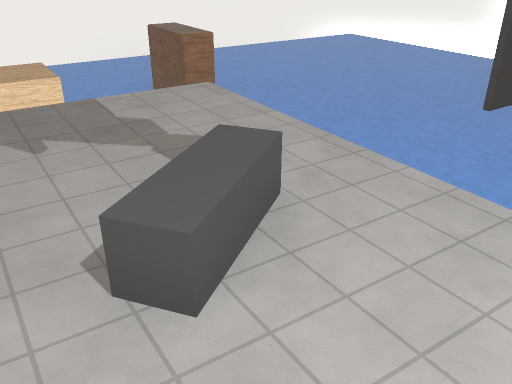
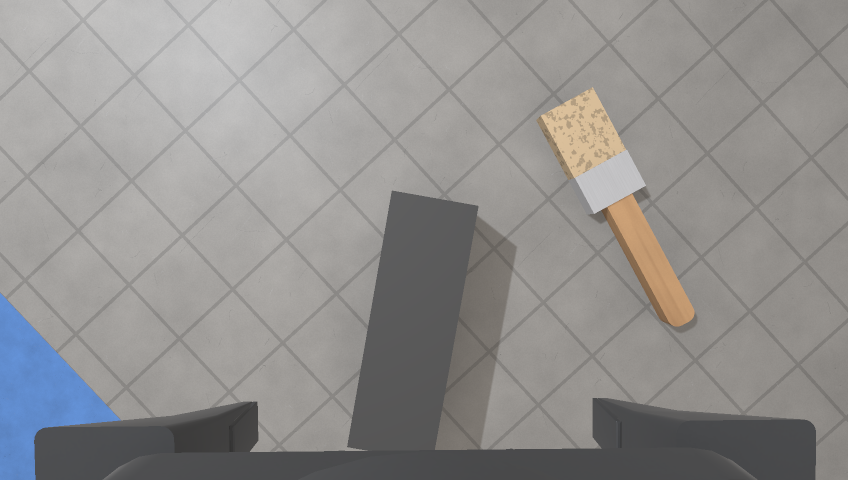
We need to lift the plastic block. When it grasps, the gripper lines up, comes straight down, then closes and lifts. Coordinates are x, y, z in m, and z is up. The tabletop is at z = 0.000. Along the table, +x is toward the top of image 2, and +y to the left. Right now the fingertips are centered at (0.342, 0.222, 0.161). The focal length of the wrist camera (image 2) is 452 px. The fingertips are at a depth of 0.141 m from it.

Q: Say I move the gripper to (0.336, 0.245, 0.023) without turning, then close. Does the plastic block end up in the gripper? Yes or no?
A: Yes
